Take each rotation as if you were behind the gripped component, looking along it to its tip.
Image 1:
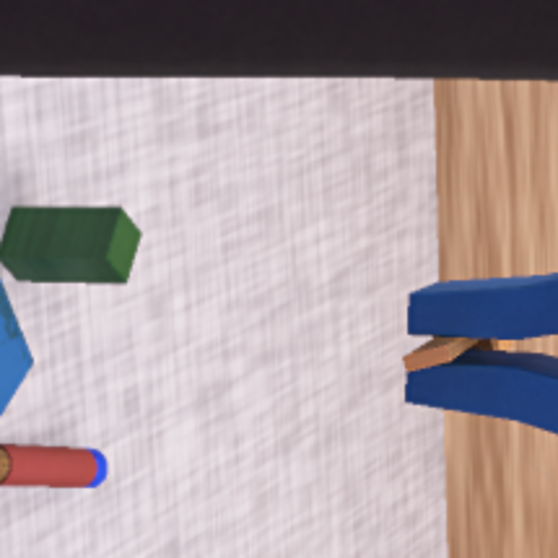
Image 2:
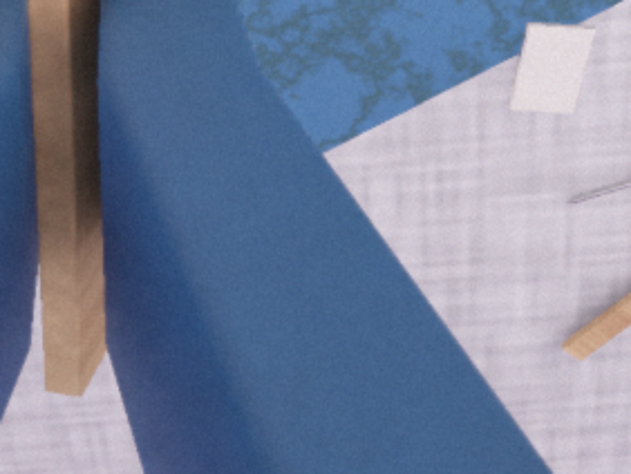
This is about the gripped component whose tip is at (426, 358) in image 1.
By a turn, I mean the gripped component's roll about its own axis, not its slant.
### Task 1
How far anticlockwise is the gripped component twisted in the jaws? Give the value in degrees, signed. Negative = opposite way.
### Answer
-18.1

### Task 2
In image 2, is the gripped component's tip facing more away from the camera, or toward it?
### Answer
Away

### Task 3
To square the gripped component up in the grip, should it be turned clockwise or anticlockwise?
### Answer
Anticlockwise
